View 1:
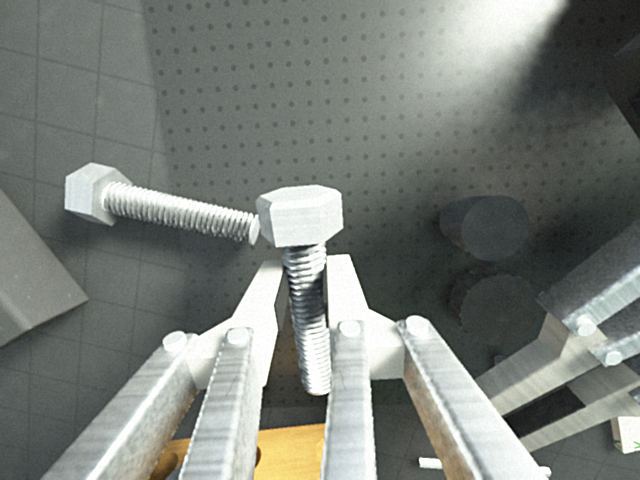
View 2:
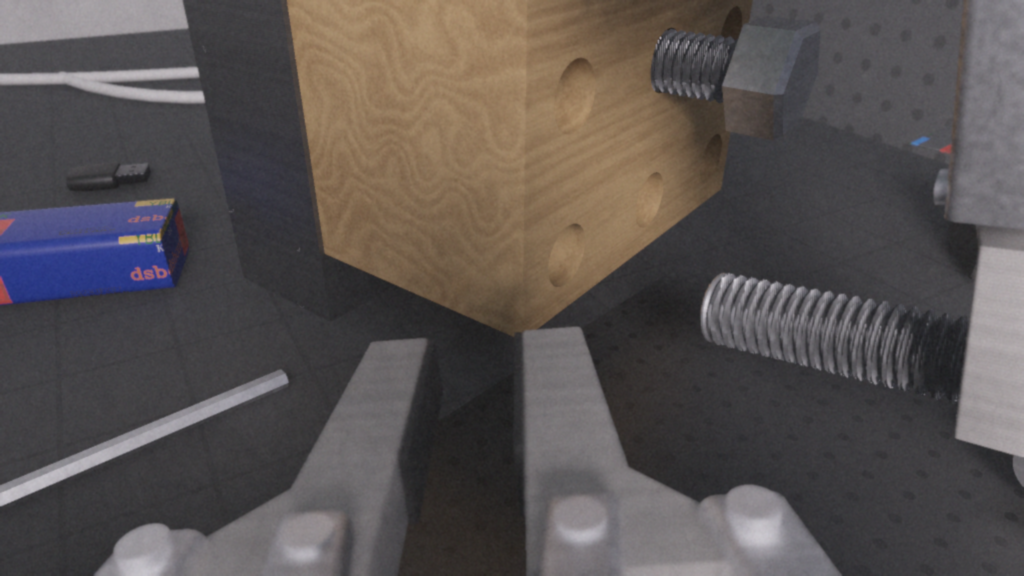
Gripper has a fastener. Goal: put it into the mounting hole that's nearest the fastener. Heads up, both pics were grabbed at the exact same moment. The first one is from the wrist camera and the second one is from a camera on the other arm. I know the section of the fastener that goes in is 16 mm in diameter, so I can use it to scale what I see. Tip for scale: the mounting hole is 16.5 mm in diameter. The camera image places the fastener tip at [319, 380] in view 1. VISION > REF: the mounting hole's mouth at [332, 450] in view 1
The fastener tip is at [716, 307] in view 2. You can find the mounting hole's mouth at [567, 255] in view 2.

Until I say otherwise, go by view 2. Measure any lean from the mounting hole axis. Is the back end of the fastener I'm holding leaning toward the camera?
Yes.

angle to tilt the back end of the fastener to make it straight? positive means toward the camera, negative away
-9°

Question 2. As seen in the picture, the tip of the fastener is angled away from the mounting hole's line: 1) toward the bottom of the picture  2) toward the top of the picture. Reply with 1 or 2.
1

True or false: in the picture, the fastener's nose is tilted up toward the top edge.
False
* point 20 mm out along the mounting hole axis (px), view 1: [325, 415]
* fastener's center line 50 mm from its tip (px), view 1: [308, 284]
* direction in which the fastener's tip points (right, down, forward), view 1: [0.08, 0.92, 0.38]
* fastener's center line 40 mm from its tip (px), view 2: [921, 351]
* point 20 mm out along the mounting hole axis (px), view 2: [639, 280]
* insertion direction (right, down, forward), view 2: [-0.79, -0.31, 0.52]
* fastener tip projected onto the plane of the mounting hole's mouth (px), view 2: [567, 255]
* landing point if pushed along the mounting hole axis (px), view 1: [332, 450]

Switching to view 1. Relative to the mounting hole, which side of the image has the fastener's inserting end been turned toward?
Left
